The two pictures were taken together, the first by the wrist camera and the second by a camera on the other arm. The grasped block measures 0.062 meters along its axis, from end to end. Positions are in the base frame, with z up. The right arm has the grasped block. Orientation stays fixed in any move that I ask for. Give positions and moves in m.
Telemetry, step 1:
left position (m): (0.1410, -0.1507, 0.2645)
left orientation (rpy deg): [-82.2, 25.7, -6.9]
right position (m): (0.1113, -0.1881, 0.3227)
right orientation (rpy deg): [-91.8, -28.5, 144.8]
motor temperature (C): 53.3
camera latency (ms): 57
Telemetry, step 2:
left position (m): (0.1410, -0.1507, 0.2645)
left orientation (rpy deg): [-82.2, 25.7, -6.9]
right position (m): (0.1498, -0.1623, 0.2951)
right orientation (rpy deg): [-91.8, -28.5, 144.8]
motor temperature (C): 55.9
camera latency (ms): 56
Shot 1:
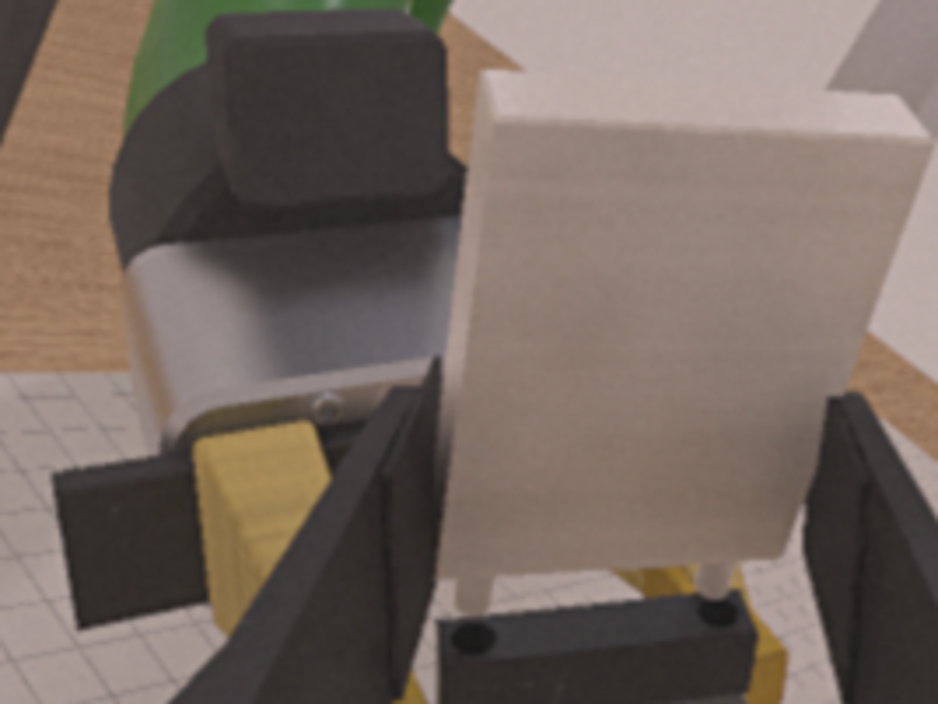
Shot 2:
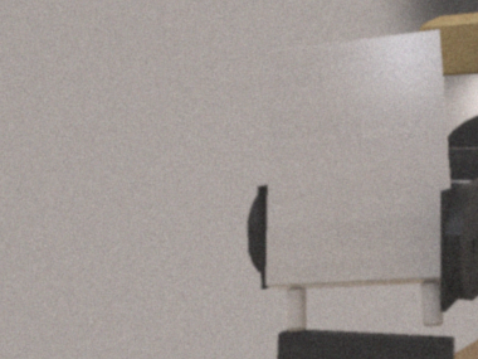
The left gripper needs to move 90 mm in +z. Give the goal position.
(0.1410, -0.1507, 0.3545)
